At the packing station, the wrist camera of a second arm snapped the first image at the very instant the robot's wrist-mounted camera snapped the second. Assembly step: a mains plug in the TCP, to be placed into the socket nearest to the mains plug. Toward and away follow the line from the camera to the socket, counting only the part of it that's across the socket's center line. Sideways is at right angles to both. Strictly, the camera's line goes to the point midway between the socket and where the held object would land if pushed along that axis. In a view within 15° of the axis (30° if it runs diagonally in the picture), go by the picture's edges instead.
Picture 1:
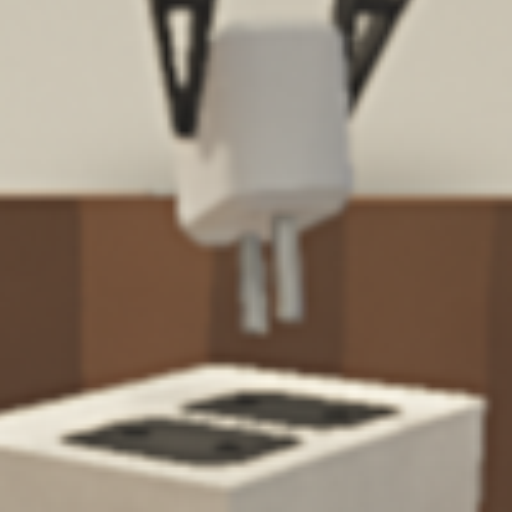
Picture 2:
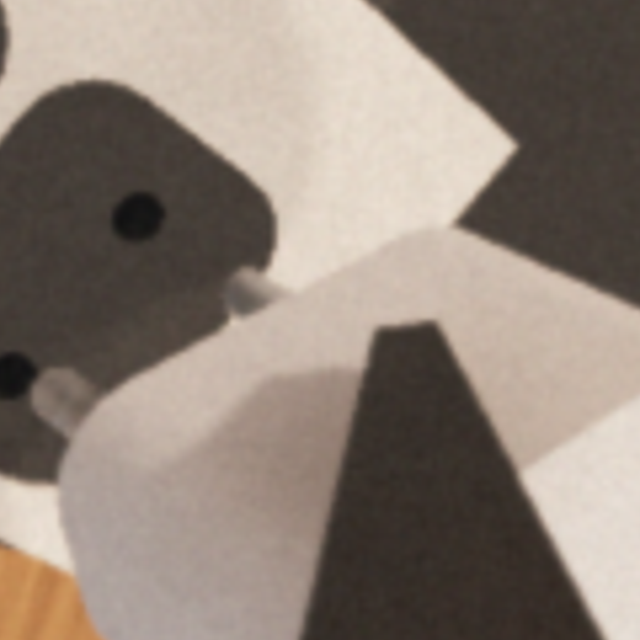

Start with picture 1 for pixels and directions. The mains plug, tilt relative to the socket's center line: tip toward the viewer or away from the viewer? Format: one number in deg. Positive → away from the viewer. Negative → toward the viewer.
-13
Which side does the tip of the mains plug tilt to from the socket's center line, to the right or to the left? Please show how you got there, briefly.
Tip at (272,326)
50 mm back along its center line: (251,48)
If it were straight, that would be at (277,35)
The difference has a component of 27.0 px to the left
At about 5.73 px/mm, that's 27.0 / 5.73 = 4.7 mm
Its rear end leans asin(4.7 / 50) = 5° that way, so its tip points to the right
Answer: right
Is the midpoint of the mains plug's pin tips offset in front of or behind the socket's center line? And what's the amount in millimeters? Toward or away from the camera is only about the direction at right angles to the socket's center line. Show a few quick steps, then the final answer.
Picture 1: tip at (272,326), socket at (289,408)
Picture 2: tip at (149,338), socket at (73,298)
Let g be the gap along the axis, d the offset away from picture 1's camera, and s the offset to the right in picture 1
s ≈ -3.4 mm
In picture 1 it looks 14.8 mm out along the axis: 0.98 g + 0.2 d = 14.8
In picture 2 it looks 3.5 mm across the axis (right is positive): 0.82 d - 0.57 s = 3.5
Solving: g = 14.7 mm, d = 1.9 mm
Answer: 1.9 mm behind
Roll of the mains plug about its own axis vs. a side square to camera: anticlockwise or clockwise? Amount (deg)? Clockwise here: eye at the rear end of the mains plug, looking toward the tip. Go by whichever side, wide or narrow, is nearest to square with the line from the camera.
20° anticlockwise
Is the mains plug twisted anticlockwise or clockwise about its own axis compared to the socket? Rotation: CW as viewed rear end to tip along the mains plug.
clockwise
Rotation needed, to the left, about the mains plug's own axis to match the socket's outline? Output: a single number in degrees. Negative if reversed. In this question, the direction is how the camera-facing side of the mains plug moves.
-37
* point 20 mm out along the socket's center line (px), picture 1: (292,298)
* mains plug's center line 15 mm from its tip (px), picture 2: (253,407)
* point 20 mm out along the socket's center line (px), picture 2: (143,405)
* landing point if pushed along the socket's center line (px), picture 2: (96,264)
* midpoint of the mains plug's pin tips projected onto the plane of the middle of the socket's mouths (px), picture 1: (271,406)
